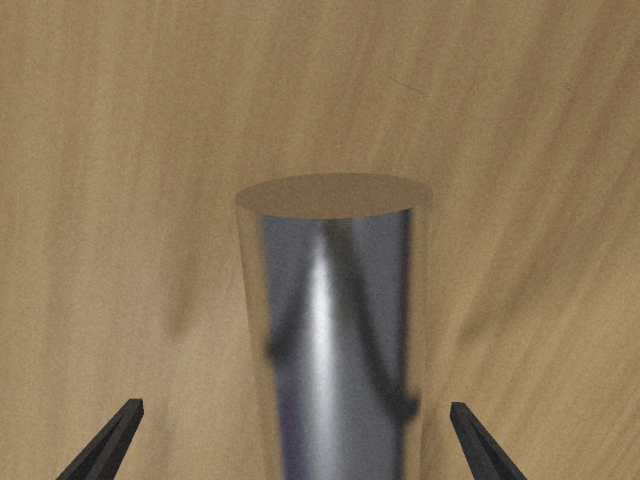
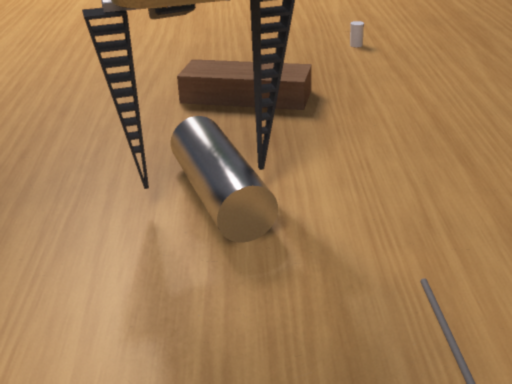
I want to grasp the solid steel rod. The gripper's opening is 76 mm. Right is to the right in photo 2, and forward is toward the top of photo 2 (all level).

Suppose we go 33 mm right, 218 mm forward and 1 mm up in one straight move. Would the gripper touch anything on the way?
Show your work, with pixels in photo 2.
Path of the gripper's tip: [204, 177] to [254, 65]
Height above the table: 18 mm to 19 mm
After 58 mm, a finger hits the solid steel rod at [170, 145].
Answer: Yes
